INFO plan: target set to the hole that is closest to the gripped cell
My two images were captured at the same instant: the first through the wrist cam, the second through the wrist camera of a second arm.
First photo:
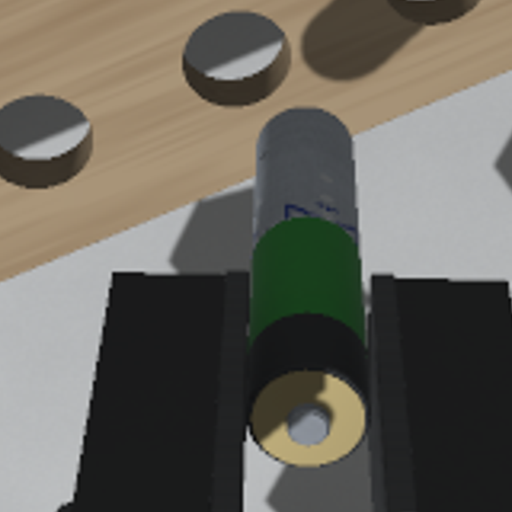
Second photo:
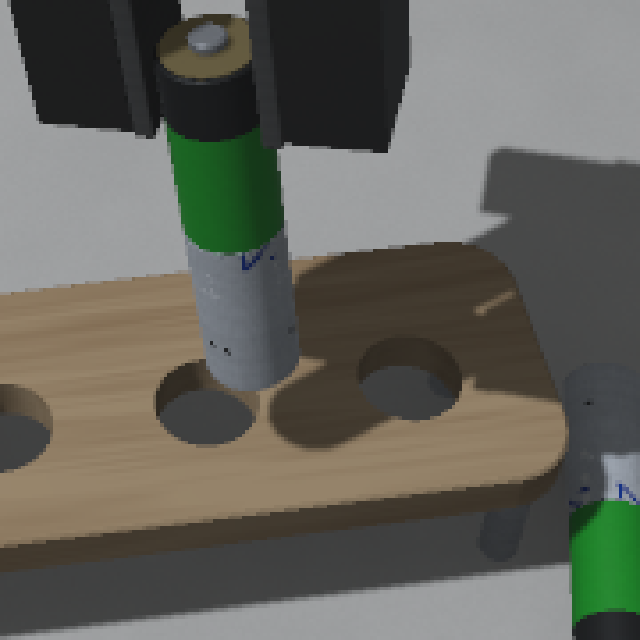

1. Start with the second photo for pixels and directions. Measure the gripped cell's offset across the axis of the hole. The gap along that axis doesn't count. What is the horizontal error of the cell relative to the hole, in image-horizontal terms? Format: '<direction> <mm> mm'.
right 5.2 mm
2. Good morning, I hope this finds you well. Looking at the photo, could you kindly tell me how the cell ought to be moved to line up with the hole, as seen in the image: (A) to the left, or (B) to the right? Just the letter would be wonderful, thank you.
A
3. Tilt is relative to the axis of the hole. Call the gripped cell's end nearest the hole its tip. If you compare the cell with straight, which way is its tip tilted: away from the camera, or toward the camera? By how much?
Toward the camera, 4 degrees
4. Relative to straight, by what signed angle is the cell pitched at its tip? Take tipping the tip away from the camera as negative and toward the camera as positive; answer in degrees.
+4°
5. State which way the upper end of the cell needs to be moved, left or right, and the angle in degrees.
Right, 7 degrees
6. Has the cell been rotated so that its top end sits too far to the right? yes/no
no
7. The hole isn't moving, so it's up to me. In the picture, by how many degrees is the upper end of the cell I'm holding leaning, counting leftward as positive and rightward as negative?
7°
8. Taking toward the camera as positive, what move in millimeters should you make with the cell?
-4.0 mm
